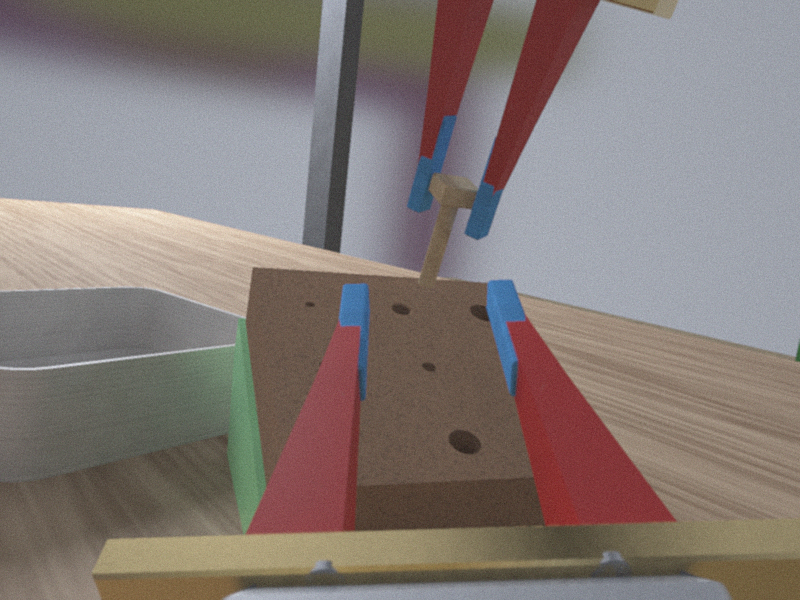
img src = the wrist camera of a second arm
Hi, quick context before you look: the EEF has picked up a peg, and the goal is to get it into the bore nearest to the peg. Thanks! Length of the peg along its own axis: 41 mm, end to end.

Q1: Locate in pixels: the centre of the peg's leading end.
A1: (426, 283)
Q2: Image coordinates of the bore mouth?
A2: (401, 308)
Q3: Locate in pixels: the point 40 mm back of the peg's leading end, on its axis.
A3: (456, 184)
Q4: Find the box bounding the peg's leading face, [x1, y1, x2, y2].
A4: [418, 279, 434, 288]
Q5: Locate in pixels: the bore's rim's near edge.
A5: (400, 313)
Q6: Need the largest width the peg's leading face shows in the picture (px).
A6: 17 px
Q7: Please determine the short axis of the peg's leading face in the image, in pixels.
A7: 7 px
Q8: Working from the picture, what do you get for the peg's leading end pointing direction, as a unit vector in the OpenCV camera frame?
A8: [-0.25, 0.86, 0.46]
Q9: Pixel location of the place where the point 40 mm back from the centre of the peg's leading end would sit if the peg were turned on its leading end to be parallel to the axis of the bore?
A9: (454, 185)
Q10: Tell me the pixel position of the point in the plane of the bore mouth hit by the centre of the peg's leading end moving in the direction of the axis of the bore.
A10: (420, 302)
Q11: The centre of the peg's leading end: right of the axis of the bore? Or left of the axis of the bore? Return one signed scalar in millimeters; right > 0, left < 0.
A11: +6.3
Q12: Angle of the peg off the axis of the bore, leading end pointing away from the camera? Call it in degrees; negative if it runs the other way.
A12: -2.6
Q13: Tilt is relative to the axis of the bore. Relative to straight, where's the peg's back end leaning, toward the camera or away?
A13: It's leaning away from the camera.
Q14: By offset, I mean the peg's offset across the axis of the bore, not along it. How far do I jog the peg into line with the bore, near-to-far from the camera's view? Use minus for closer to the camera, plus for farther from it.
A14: -8.9 mm
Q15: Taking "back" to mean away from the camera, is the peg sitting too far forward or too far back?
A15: too far back
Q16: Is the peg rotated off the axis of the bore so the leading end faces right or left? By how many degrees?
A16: Left, 0.7°
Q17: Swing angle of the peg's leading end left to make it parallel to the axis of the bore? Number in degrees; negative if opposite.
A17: -0.7
